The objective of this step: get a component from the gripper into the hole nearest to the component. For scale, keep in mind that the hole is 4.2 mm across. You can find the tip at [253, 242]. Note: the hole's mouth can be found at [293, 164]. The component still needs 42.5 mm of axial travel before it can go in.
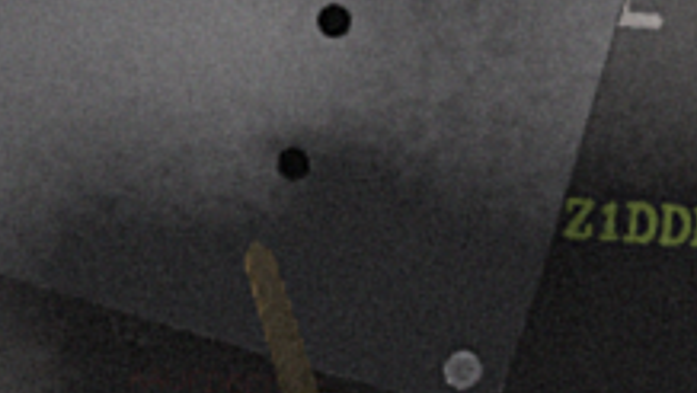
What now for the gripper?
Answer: Tilt the component's tail end 12° left and 10° toward the top of the picture, pivoting on its tip. Move the component 0.0010 m right. Then slide it straight in.

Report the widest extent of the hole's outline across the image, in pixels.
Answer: 35

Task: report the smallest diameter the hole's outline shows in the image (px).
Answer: 34

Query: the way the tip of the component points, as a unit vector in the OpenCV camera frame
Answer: [-0.05, -0.37, 0.93]

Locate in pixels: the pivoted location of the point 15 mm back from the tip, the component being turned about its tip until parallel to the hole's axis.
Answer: [238, 280]

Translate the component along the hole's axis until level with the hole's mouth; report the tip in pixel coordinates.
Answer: [284, 166]
